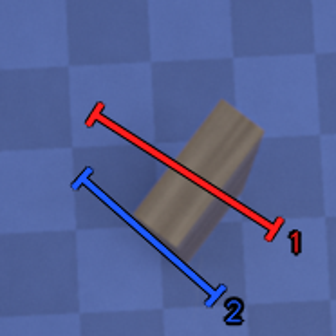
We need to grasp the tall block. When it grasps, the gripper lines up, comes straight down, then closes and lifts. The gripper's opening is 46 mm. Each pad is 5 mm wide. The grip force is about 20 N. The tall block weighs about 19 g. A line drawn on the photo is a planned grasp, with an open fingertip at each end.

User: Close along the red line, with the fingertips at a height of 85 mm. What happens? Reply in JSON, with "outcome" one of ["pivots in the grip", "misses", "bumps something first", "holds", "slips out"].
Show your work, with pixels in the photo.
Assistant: Open fingertips: (94, 114) and (274, 229)
Way in: clear.
Between the pads: nothing. They close 9 mm short of it.
Answer: {"outcome": "misses"}
